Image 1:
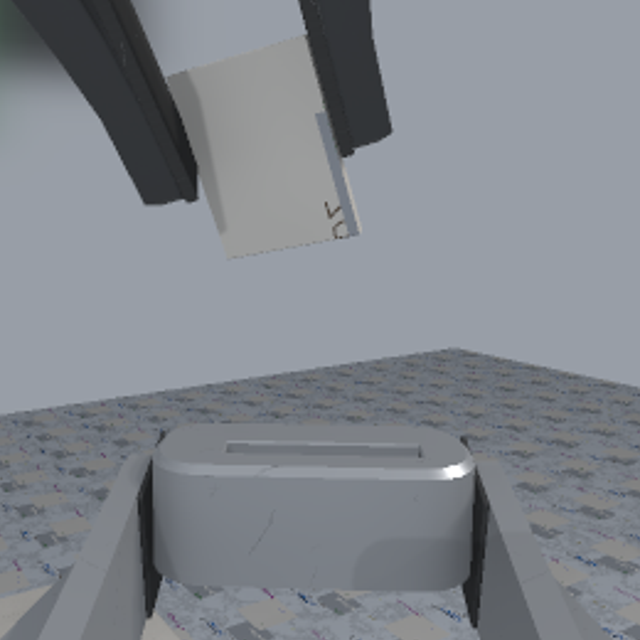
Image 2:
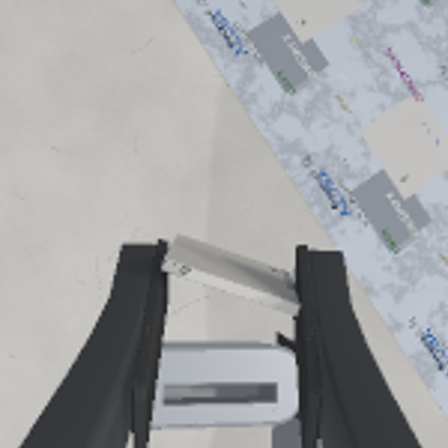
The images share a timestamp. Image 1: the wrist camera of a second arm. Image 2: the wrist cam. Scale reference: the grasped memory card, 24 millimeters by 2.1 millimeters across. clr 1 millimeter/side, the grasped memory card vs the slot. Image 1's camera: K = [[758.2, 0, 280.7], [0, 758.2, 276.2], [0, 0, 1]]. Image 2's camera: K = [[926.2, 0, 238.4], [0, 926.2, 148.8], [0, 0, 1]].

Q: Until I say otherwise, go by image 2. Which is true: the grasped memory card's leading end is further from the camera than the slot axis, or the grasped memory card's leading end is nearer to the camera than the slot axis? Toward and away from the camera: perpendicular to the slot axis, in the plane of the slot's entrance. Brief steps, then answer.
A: Image 2: leading end at (231, 257), slot at (221, 393)
Image 1: leading end at (293, 245), slot at (322, 448)
Let g be the gap along the axis, d the offset away from image 2's camera, and s the offset downward in image 2
s ≈ -28.3 mm
In image 2 it looks -6.8 mm out along the axis: 0.29 g + 0.93 d + 0.22 s = -6.8
In image 1 it looks 33.1 mm out along the axis: 0.93 g - 0.03 d - 0.36 s = 33.1
Solving: g = 24.4 mm, d = -8.2 mm
So: nearer
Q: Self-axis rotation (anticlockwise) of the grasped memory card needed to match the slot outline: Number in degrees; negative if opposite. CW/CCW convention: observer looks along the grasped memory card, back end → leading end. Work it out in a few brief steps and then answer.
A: Across its leading end, its midline runs from (175, 238) to (288, 276)
Matched to the slot, that would run from (172, 255) to (291, 259)
So it's rolled about 17° clockwise
So: 17
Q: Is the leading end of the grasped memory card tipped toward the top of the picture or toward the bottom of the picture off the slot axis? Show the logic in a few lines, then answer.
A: Leading end at (231, 257)
30 mm back along its center line: (230, 285)
If it were straight, that would be at (281, 250)
The difference has a component of 40.8 px toward the bottom of the picture
At about 5.93 px/mm, that's 40.8 / 5.93 = 6.9 mm
Its back end leans asin(6.9 / 30) = 13° that way, so its leading end points toward the top of the picture
So: up
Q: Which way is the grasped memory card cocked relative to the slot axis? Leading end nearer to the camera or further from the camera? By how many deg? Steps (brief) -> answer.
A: Leading end at (231, 257)
30 mm back along its center line: (230, 285)
If it were straight, that would be at (281, 250)
The difference has a component of 43.7 px nearer to the camera
At about 5.62 px/mm, that's 43.7 / 5.62 = 7.8 mm
Its back end leans asin(7.8 / 30) = 15° that way, so its leading end points further from the camera
So: 15 degrees further
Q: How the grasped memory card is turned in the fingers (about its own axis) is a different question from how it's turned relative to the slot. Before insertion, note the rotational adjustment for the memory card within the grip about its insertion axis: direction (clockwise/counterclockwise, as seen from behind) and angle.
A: Counterclockwise, 17°
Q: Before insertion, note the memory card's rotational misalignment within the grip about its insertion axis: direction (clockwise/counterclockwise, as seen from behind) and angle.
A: Clockwise, 17°
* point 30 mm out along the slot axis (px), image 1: (325, 225)
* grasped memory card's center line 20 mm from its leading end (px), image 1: (257, 130)
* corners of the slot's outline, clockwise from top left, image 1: (228, 441), (418, 444), (422, 456), (224, 452)
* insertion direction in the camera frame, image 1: [0.00, 0.99, 0.14]
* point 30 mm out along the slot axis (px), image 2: (263, 409)
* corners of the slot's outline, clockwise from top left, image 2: (163, 385), (276, 383), (276, 401), (163, 404)
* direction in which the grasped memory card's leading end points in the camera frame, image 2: [0.00, -0.04, 1.00]
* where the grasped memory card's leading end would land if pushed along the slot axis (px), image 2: (201, 261)
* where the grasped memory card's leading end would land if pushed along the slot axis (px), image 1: (292, 386)
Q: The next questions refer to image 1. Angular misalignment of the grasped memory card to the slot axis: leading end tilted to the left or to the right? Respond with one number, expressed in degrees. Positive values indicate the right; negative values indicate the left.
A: 17
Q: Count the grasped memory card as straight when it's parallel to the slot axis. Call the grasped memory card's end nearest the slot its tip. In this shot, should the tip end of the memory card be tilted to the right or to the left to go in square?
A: It should be tilted to the left.
